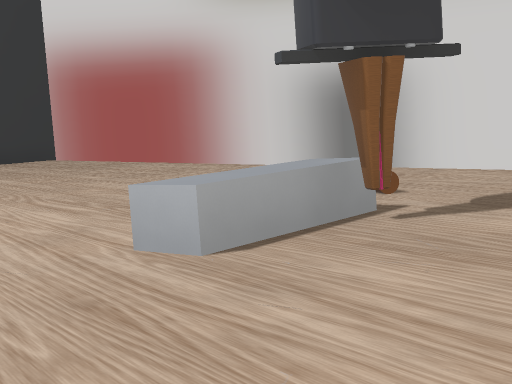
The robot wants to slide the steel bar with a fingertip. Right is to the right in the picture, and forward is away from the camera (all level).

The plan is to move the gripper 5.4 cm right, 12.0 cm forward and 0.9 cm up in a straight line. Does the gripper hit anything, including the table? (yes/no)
no
